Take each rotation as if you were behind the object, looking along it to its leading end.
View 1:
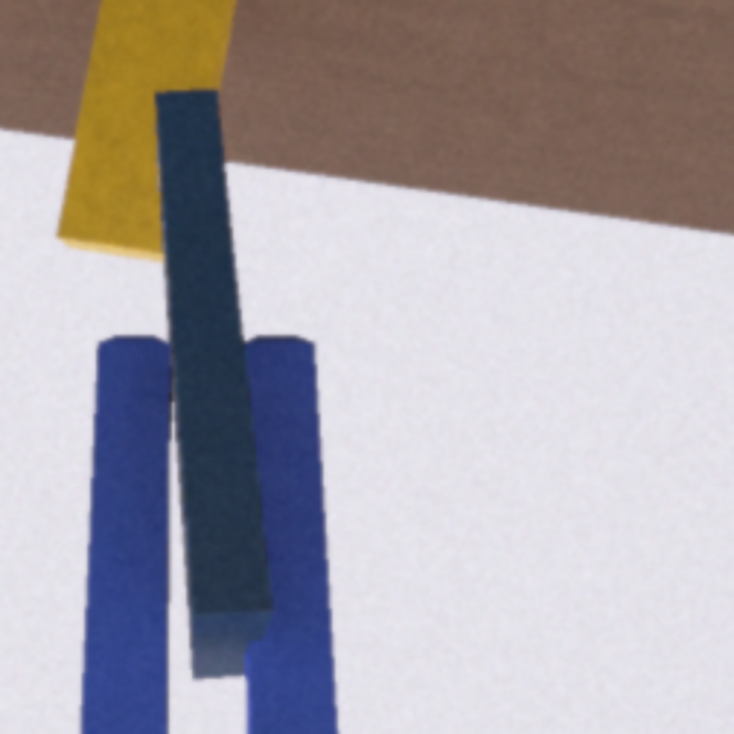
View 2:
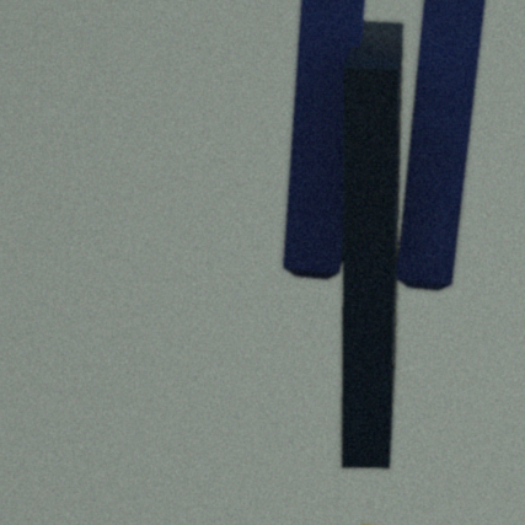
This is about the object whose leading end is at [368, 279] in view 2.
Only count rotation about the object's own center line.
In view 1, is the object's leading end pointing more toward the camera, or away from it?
Toward
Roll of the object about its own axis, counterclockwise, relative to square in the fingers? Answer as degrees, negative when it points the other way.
-4
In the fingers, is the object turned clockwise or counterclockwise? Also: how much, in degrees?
Clockwise, 4°
